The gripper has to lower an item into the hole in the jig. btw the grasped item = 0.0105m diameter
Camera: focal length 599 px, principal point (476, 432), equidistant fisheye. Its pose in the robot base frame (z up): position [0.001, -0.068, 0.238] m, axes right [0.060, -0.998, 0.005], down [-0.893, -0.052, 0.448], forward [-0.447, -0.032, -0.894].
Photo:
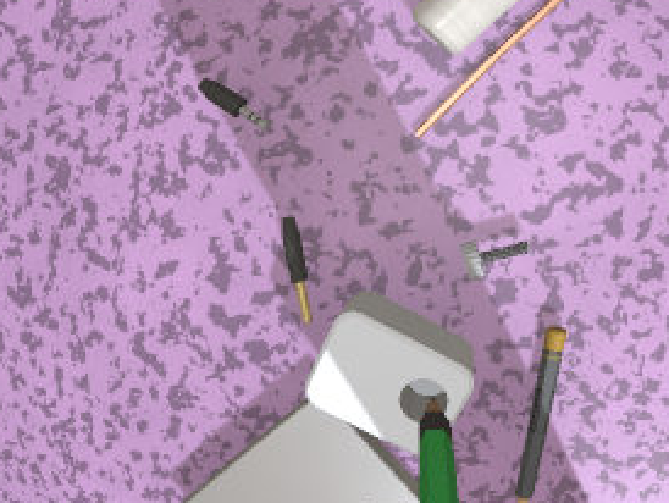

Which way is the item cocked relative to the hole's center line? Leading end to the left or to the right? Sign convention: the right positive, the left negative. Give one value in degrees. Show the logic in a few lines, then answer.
Leading end at (433, 397)
50 mm back along its center line: (437, 482)
If it were straight, that would be at (422, 470)
The difference has a component of 17.5 px to the right
At about 3.63 px/mm, that's 17.5 / 3.63 = 4.8 mm
Its rear end leans asin(4.8 / 50) = 6° that way, so its leading end points to the left
Final answer: -6
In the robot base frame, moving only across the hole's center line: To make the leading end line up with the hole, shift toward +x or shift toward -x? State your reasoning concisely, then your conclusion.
Move to the right ≈ -3.2 mm, along [-0.13, -0.99, 0.00]
Move further from the camera ≈ 7.1 mm, along [-0.99, 0.13, 0.00]
x: -3.2 × -0.13 + 7.1 × -0.99 = -6.6 mm
Final answer: -x
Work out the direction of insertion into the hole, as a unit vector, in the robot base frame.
[0.00, 0.00, -1.00]
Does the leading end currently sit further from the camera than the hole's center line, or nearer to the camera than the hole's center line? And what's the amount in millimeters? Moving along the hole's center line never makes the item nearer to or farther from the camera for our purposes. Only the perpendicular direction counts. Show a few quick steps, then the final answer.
Leading end at (433, 397), hole at (423, 401)
Gap along the axis ≈ 11.8 mm
Pushed straight in, it lands at (435, 385)
Its miss has a component of 17.8 px nearer to the camera
Scale that way ≈ 2.5 px/mm
Offset = 17.8 / 2.5 = 7.1 mm
Final answer: Nearer, 7.1 mm
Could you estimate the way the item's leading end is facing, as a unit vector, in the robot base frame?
[0.07, 0.09, -0.99]
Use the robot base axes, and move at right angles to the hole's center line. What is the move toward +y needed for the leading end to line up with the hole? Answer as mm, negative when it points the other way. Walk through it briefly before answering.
Move to the right ≈ -3.2 mm, along [-0.13, -0.99, 0.00]
Move further from the camera ≈ 7.1 mm, along [-0.99, 0.13, 0.00]
y: -3.2 × -0.99 + 7.1 × 0.13 = 4.1 mm
Final answer: 4.1
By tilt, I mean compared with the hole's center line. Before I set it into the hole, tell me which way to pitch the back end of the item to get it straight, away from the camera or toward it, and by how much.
Toward the camera by 4°
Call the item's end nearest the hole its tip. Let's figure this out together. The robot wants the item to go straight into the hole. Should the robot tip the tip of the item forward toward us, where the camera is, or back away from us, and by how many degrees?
Back away from us, 4 degrees.
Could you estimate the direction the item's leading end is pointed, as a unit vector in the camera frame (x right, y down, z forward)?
[-0.09, -0.52, 0.85]
